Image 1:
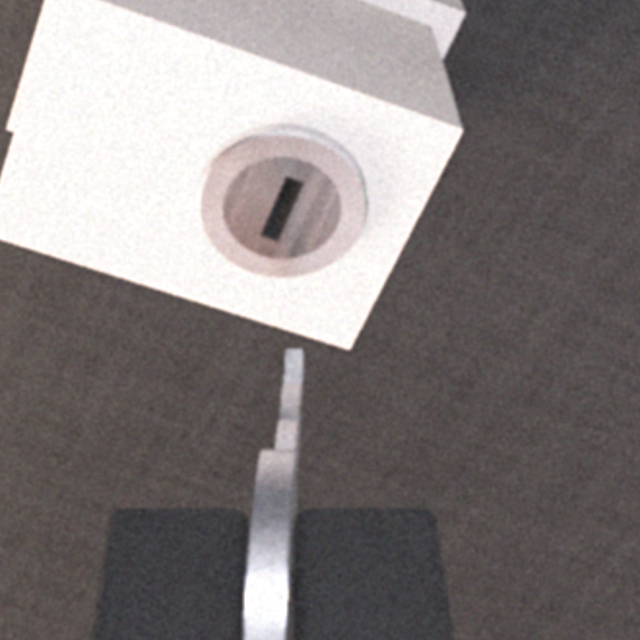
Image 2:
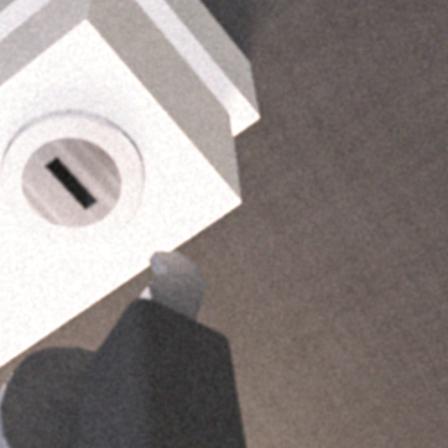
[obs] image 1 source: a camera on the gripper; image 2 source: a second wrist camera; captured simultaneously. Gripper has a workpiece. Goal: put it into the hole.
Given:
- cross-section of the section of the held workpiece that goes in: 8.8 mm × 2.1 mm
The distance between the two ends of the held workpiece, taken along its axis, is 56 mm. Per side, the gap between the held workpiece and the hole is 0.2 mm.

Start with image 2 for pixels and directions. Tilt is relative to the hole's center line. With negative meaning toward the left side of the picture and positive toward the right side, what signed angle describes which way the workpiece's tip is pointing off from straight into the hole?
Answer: +11°
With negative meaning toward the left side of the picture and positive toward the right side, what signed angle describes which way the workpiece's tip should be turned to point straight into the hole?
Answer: -11°
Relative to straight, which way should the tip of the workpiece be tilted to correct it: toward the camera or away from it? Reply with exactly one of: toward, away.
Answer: toward
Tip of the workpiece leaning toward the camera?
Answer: No
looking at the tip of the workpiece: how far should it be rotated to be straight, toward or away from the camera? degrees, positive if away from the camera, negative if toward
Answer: -2°
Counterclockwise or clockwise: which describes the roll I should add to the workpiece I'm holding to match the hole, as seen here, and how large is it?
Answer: Clockwise, 21°.
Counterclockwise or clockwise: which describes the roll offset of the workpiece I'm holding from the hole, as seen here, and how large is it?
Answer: Counterclockwise, 21°.
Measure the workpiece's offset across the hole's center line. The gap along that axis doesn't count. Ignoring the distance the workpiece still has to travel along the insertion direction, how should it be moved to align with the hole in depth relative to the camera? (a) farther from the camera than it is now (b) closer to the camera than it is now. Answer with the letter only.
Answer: b
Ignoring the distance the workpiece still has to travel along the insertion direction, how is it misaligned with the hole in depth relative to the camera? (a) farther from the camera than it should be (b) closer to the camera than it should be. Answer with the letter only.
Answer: a
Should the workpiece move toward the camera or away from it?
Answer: toward
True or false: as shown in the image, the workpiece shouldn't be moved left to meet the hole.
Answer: False
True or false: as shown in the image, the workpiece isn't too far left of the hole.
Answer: True
